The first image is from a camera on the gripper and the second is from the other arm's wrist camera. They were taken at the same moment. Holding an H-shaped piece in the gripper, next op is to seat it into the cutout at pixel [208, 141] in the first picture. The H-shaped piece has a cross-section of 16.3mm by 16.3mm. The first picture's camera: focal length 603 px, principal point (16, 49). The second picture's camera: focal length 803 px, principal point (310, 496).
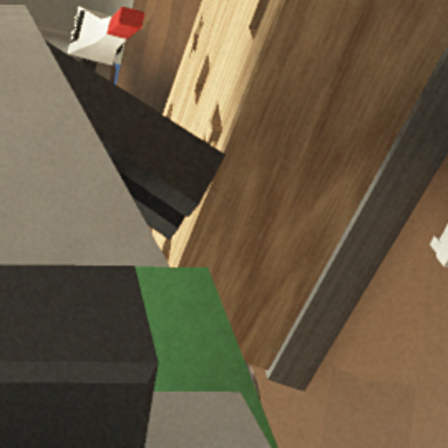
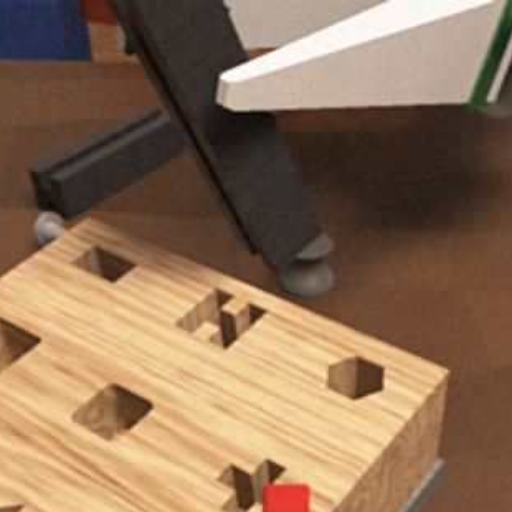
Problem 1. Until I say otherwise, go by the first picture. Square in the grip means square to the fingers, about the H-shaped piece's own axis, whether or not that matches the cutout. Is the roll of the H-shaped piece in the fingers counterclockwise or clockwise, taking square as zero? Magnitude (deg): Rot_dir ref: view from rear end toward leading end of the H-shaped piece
13° clockwise
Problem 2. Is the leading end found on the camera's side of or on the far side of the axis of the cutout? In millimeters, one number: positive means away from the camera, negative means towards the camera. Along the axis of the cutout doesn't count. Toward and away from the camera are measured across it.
-25.3
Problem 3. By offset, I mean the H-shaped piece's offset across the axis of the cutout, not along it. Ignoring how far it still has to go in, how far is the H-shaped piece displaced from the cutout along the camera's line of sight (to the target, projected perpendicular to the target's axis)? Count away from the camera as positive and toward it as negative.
-25.3 mm
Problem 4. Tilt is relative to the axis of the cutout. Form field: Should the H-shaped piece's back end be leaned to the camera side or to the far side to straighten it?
The back end should be leaned 8° to the camera side.
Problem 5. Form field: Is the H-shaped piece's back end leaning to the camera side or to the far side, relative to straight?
The back end leans 8° to the far side.
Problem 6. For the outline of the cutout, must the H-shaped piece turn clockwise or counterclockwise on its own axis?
Counterclockwise
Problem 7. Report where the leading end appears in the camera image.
(197, 197)
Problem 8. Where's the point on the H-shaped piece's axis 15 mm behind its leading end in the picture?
(139, 159)
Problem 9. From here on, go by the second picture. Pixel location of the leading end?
(282, 240)
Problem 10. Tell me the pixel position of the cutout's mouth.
(220, 316)
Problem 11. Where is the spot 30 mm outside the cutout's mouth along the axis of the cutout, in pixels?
(204, 208)
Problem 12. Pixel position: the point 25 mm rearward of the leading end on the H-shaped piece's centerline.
(243, 162)
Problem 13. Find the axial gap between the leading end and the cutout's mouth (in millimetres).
4.6
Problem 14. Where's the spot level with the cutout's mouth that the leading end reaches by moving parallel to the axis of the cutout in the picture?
(283, 255)
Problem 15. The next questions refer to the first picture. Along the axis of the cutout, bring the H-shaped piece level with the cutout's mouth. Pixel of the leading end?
(218, 203)
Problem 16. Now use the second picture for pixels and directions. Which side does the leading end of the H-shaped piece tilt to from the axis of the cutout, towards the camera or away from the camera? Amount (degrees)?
4° away
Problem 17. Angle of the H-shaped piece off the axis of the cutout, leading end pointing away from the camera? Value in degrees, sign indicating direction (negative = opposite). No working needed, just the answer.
4
